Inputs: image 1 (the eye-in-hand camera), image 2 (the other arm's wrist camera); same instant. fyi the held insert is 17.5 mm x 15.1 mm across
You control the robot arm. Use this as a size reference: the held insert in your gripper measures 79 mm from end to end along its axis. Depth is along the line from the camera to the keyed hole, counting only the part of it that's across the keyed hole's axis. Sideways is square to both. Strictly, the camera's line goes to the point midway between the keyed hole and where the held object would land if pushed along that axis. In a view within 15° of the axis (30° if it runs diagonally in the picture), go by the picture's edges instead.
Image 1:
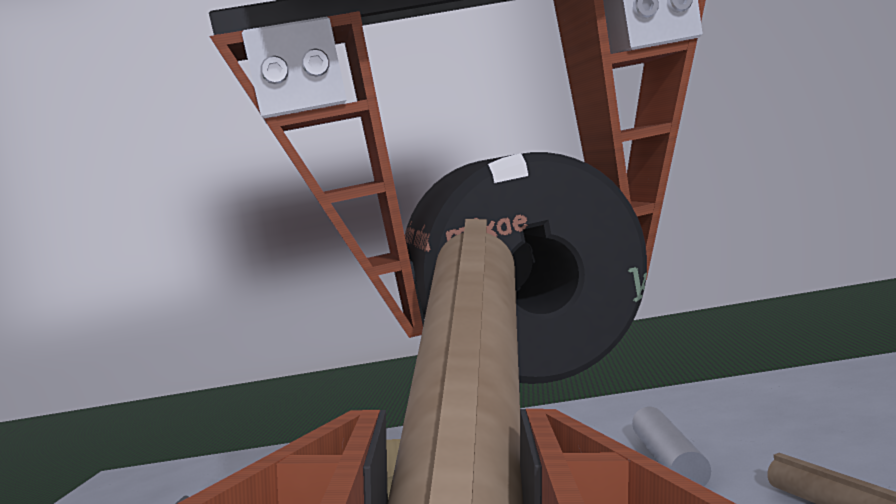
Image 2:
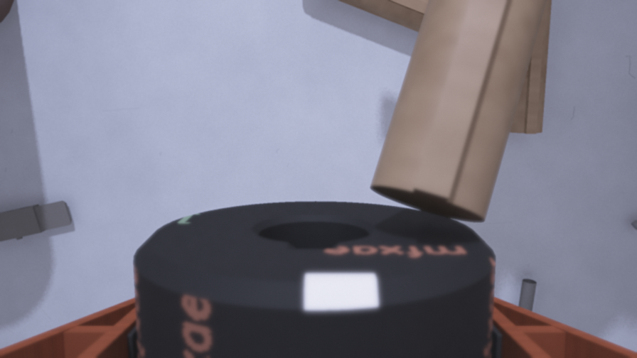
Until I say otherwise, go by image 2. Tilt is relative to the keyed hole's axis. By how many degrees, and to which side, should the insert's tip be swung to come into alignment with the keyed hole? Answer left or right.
16 degrees, right
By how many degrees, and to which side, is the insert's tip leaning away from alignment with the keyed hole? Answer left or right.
16 degrees, left
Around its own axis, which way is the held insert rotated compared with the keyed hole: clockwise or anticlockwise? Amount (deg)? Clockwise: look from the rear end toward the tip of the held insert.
clockwise, 11°
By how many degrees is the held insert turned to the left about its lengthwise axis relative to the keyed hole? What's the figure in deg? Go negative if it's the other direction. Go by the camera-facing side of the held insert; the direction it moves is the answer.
11
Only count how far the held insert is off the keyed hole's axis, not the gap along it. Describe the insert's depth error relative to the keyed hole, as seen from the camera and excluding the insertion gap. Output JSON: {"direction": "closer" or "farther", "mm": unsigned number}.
{"direction": "closer", "mm": 4.3}
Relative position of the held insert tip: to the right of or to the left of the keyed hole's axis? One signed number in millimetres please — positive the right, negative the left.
15.1
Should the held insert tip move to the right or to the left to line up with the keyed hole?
left
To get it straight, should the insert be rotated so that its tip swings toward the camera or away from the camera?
Away from the camera
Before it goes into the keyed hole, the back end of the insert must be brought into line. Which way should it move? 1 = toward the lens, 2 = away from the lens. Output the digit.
1
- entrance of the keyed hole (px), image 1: [544, 276]
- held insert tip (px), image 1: [475, 267]
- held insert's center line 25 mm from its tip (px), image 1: [470, 330]
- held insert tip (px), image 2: [425, 204]
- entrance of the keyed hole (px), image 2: [313, 227]
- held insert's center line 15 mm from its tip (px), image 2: [457, 97]
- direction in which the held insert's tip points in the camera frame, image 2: [-0.31, 0.94, -0.12]
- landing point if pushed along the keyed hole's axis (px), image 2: [424, 237]
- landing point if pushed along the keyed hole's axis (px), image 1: [470, 265]
